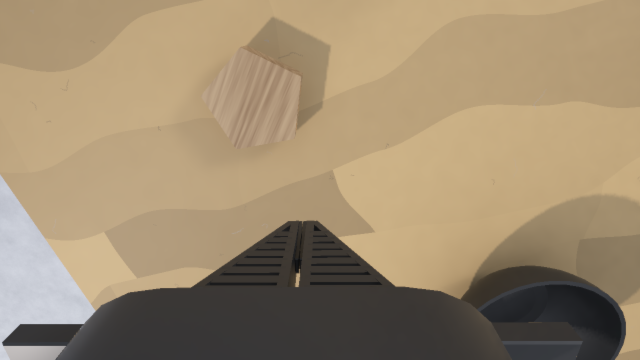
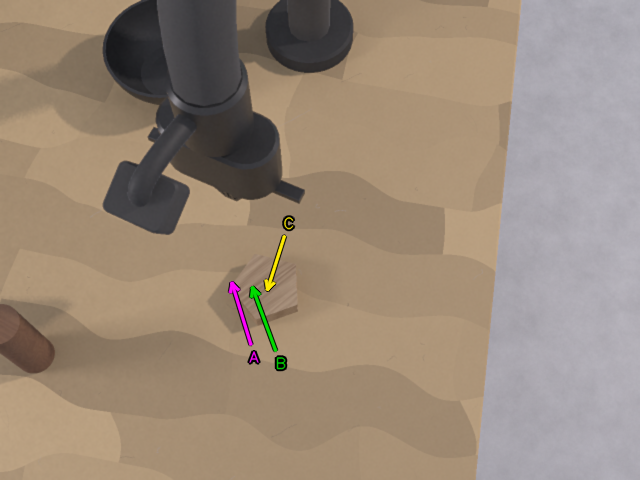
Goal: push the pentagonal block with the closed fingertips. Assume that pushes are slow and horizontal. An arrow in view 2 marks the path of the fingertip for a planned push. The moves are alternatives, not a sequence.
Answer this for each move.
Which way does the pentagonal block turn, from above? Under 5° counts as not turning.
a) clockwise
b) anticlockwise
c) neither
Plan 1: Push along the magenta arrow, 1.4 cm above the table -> a
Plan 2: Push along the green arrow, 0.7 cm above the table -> a
